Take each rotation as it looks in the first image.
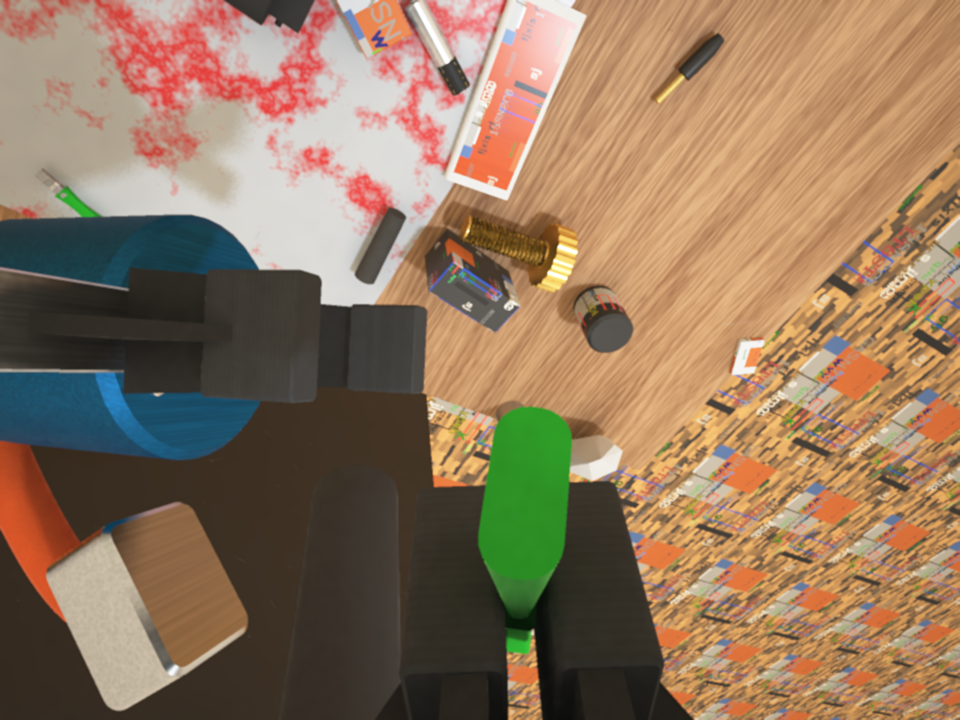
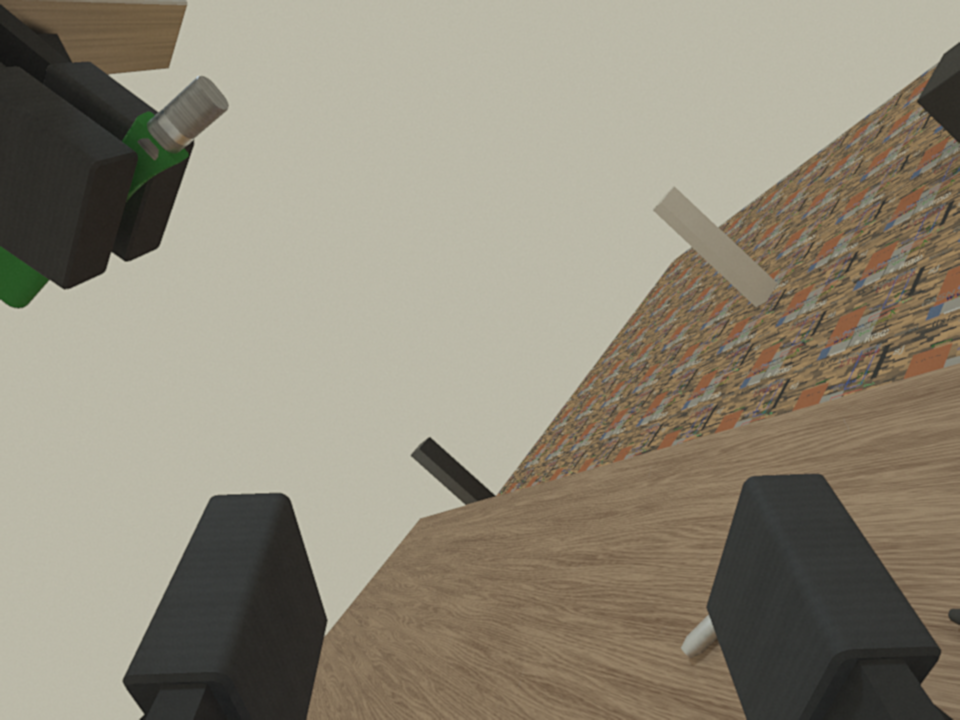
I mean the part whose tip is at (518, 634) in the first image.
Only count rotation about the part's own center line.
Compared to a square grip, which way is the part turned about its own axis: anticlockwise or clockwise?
Clockwise

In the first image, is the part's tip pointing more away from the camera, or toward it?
Away

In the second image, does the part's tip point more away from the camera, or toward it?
Toward
